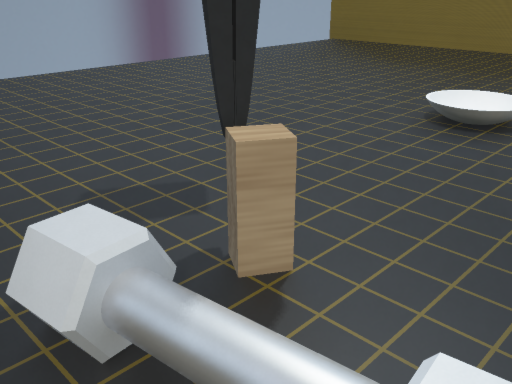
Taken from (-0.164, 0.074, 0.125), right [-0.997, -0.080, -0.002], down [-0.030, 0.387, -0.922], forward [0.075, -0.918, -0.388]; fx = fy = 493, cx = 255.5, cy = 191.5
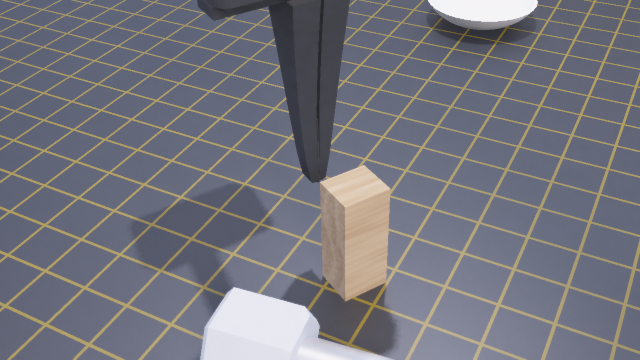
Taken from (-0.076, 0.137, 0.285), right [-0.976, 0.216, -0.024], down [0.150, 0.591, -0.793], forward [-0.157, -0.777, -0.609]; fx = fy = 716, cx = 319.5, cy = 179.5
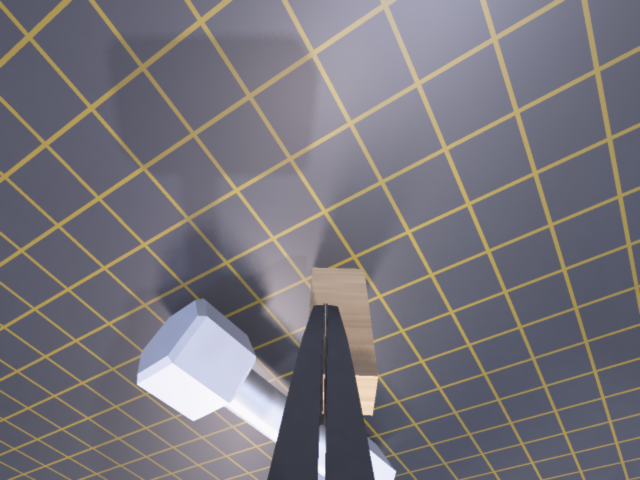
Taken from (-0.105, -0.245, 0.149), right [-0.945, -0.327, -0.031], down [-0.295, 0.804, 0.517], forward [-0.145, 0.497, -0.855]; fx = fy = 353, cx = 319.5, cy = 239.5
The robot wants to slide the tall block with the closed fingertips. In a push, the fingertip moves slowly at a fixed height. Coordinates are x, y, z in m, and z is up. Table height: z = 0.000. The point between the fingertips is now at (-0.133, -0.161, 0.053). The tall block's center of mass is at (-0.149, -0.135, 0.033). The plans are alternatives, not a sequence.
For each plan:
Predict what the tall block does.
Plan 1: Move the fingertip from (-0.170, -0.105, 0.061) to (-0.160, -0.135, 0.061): It starts to tip over.
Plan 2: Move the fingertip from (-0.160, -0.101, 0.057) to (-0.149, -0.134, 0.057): It starts to tip over.
